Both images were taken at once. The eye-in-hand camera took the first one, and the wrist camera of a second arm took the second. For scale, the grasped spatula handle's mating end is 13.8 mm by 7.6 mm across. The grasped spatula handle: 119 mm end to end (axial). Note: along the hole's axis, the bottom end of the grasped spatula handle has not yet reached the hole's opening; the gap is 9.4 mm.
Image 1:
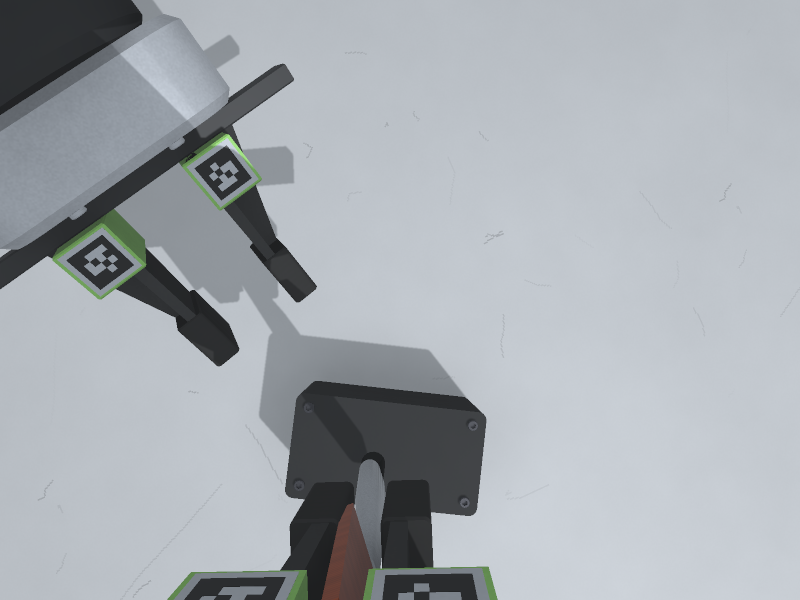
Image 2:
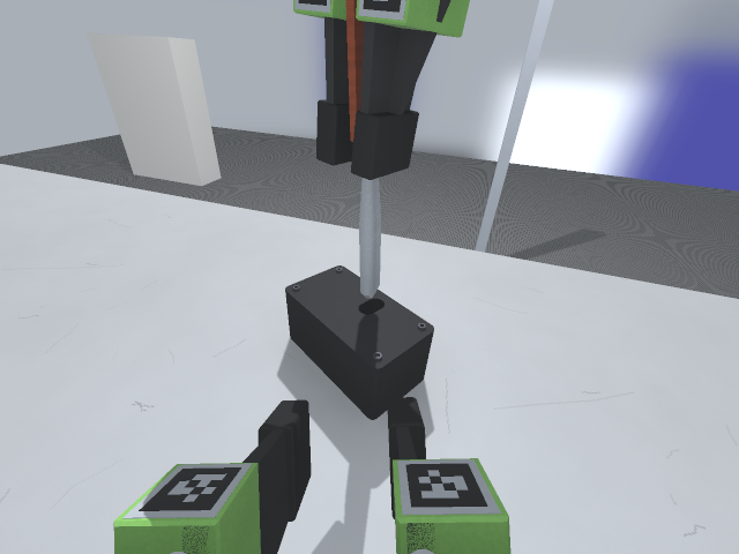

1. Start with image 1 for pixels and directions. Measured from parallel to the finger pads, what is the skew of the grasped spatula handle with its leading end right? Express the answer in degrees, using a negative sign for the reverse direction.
-5
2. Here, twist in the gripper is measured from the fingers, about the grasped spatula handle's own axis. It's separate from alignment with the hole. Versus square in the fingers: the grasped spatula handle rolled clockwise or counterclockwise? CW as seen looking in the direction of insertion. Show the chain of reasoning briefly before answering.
Across its leading end, its midline runs from [366, 477] to [377, 473]
Square in the fingers, that would run from [366, 475] to [378, 474]
So it's rolled about 16° counterclockwise
Answer: counterclockwise
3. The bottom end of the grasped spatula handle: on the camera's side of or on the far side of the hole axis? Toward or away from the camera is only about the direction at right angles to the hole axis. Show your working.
Image 1: leading end at [372, 475], hole at [372, 471]
Image 2: leading end at [370, 293], hole at [371, 306]
Let g be the gap along the axis, d the offset away from image 1's camera, and s the offset to the right in image 1
s ≈ 0.1 mm
In image 1 it looks 1.2 mm out along the axis: 0.31 g + 0.95 d = 1.2
In image 2 it looks 6.5 mm out along the axis: 0.78 g + 0.47 d + 0.41 s = 6.5
Solving: g = 9.4 mm, d = -1.8 mm
Answer: camera's side
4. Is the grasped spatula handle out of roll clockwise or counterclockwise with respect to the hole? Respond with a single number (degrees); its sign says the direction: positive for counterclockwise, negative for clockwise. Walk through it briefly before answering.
Across its leading end, its midline runs from [366, 477] to [377, 473]
Matched to the hole, that would run from [366, 474] to [378, 475]
So it's rolled about 24° counterclockwise
Answer: 24
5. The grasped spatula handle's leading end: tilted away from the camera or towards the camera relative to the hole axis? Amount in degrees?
4° away
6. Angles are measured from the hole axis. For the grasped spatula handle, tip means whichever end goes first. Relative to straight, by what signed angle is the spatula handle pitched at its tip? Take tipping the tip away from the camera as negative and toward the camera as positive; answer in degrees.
-4°
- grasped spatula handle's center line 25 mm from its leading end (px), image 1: [371, 495]
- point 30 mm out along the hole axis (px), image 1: [370, 501]
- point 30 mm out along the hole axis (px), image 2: [375, 258]
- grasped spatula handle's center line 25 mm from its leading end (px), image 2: [370, 252]
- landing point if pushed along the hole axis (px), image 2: [369, 307]
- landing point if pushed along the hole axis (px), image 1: [372, 467]
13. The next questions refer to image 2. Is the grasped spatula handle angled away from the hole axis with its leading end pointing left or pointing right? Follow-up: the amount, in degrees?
3° right
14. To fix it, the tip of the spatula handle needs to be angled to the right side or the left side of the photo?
It needs to be angled to the left side.
